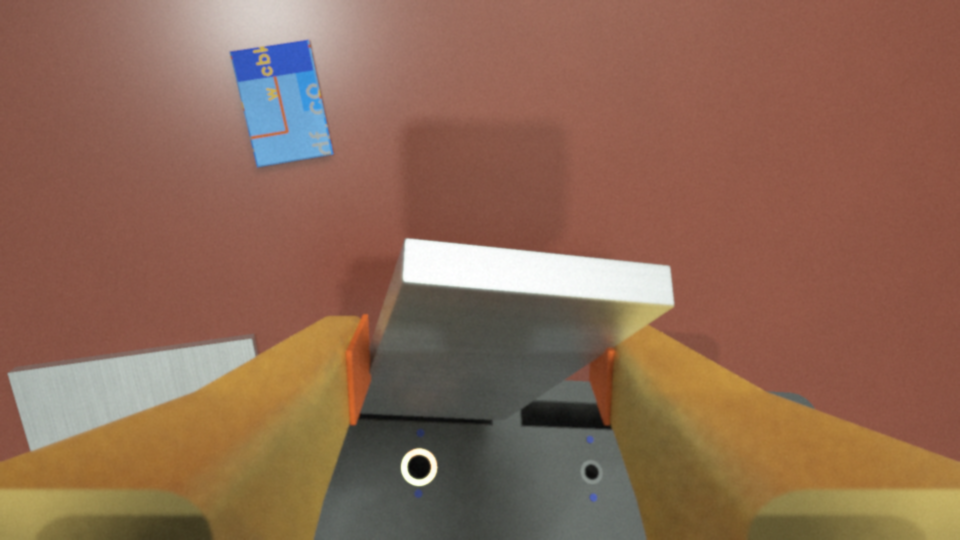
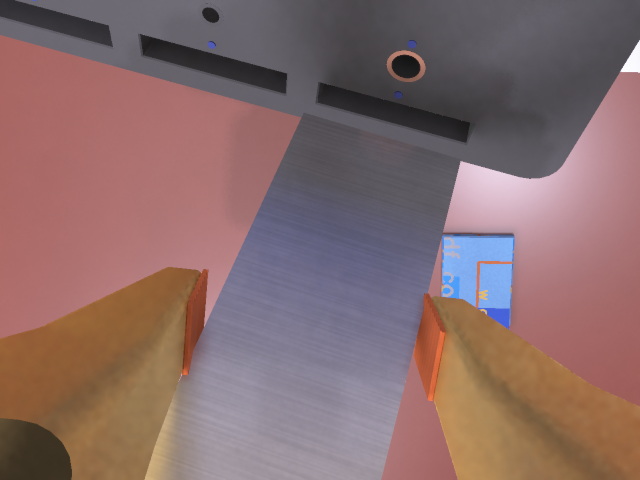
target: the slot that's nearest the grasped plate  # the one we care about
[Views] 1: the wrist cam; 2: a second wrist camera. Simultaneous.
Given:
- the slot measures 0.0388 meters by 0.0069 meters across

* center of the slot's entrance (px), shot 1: (421, 408)
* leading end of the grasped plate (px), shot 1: (431, 404)
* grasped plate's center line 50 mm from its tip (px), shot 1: (476, 352)
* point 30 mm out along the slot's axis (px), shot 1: (437, 381)
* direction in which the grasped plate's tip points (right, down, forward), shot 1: [-0.23, 0.37, 0.90]
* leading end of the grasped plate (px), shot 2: (379, 144)
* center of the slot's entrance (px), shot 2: (393, 113)
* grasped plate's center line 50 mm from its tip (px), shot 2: (316, 322)
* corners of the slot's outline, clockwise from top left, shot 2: (319, 83), (473, 124), (465, 144), (316, 103)
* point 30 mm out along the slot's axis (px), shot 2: (365, 205)
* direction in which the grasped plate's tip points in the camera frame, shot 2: [0.30, -0.77, 0.57]
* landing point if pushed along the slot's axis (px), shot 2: (390, 108)
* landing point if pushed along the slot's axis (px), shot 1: (424, 414)
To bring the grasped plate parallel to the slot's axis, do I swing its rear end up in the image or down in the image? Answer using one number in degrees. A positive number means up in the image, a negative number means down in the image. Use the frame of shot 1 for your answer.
+0.9
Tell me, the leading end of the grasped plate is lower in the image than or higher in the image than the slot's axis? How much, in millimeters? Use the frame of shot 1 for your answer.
lower, 1.6 mm
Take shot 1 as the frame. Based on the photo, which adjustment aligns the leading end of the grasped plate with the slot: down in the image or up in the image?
up
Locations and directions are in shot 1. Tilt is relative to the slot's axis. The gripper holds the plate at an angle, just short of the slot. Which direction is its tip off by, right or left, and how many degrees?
Left, 1.7 degrees
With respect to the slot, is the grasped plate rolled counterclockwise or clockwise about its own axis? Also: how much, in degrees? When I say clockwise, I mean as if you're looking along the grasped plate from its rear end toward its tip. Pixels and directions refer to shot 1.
0.0°
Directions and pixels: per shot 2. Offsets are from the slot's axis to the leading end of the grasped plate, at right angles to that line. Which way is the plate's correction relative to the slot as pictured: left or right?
Right
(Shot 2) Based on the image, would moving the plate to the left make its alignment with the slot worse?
Yes
